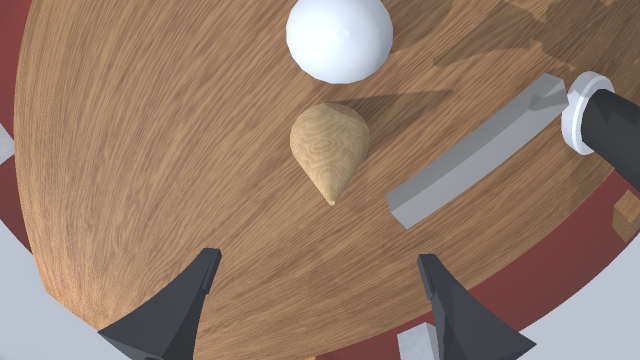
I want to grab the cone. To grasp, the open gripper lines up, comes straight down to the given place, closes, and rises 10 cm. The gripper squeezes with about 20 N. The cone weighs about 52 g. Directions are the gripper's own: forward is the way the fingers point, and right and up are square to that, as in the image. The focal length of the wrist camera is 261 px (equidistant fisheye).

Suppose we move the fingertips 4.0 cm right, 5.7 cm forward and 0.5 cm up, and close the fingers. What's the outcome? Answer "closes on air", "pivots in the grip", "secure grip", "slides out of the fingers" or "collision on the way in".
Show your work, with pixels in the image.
Open fingertips: (312, 178) and (450, 182)
Their height above the table: 5.6 cm
Way in: clear.
The fingers overlap it by 2.3 cm from their tips.
Width at the pads: 1.9 cm
Once gripped, the pads press on it about 20° from head-on.
Weight: about 52 g
Center of mass: (330, 153), 0.1 cm horizontally from the middle of where it's gripped
The pads can hold that.
Answer: secure grip

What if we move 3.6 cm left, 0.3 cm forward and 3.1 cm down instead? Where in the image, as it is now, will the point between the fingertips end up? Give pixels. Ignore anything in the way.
(252, 286)

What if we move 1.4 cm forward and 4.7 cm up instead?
(322, 144)
